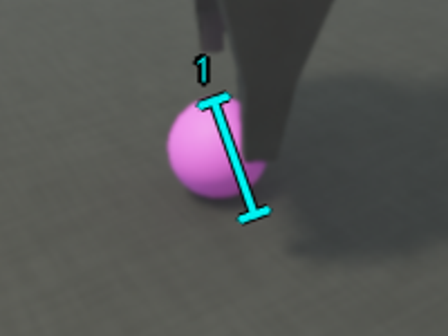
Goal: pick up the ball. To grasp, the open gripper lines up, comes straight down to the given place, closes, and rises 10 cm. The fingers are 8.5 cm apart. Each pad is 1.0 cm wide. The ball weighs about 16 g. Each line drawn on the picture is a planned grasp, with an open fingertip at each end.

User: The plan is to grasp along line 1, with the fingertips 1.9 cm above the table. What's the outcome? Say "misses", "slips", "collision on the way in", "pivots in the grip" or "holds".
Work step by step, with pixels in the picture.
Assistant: Open fingertips: [213, 101] and [254, 214]
Way in: clear.
The fingers overlap it by 1.8 cm from their tips.
Width at the pads: 3.6 cm
Once gripped, the pads press on it about 10° from head-on.
Weight: about 16 g
Center of mass: [218, 148], 0.5 cm horizontally from the middle of where it's gripped
The pads can hold that.
Answer: holds
